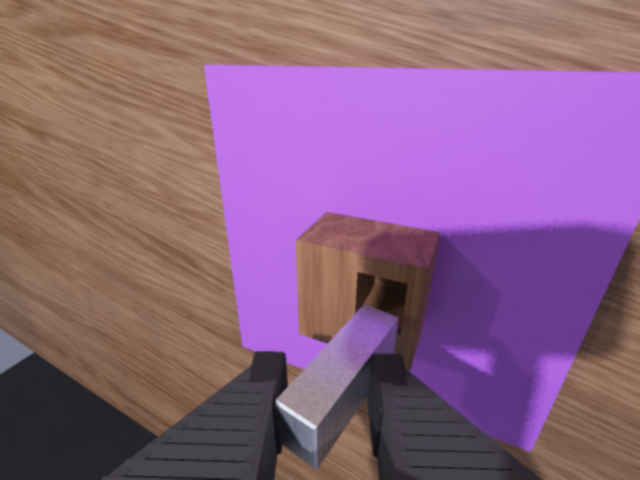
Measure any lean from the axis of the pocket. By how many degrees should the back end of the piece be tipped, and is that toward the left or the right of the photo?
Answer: 10.2°, toward the right.
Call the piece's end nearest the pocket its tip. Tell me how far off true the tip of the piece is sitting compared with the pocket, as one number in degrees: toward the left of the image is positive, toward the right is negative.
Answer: -10.2°
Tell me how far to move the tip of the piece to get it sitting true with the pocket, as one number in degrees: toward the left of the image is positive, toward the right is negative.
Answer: 10.2°
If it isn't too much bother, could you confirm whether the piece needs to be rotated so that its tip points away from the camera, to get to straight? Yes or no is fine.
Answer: Yes
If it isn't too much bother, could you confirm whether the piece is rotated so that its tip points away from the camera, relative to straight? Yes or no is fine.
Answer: No
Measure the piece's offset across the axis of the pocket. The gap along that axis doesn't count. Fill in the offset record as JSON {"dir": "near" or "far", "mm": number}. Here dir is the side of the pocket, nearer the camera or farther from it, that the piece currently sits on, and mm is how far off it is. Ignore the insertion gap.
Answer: {"dir": "far", "mm": 2}
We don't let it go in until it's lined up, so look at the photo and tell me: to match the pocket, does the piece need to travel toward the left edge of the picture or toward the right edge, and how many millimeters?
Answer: Toward the left edge, 4 mm
